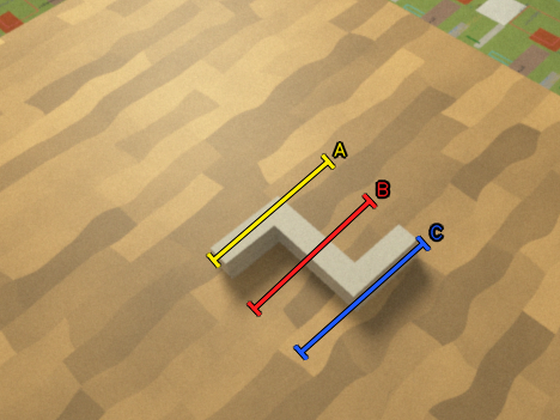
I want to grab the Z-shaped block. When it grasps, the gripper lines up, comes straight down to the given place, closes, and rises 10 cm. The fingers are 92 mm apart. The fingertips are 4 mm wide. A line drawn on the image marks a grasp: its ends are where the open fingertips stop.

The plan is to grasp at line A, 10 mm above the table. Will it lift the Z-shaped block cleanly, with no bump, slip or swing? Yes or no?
No
